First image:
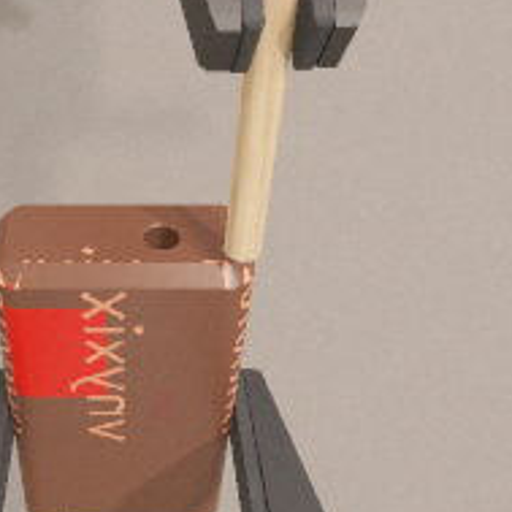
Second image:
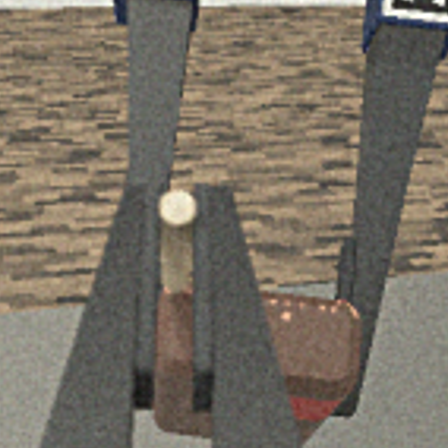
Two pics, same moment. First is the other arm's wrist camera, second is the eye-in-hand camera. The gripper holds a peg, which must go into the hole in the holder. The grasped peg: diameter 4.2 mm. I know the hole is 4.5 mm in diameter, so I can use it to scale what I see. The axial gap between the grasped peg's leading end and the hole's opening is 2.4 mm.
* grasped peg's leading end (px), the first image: (242, 250)
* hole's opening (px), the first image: (161, 236)
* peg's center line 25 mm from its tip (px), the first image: (270, 28)
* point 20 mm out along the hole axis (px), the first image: (168, 81)
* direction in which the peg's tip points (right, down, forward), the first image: [0.00, 0.71, 0.71]
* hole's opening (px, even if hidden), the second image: (228, 325)
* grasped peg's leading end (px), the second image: (175, 279)
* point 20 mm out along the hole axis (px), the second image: (238, 284)
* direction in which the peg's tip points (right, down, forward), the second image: [0.00, 0.31, 0.95]
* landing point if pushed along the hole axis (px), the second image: (175, 283)
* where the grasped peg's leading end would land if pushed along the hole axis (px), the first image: (239, 266)
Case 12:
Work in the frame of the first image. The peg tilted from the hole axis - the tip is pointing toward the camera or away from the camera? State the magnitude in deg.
toward, 4°
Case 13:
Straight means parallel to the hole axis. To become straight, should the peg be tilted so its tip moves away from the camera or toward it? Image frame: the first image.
It should be tilted so its tip moves away from the camera.
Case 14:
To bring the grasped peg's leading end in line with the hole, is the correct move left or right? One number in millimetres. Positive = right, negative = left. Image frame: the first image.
-10
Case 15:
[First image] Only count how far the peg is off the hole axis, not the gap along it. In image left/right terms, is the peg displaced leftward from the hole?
No
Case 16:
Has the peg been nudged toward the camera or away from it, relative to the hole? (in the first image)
Toward it
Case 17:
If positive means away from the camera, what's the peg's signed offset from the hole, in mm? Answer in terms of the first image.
-4 mm
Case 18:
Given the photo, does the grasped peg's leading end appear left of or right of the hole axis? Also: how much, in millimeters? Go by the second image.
left, 9 mm
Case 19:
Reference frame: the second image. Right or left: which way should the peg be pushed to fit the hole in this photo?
It should be pushed to the right.
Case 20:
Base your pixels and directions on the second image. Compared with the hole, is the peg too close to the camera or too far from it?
Too far
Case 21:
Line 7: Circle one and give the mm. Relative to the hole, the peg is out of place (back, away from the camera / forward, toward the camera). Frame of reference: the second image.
Back, away from the camera, 5 mm
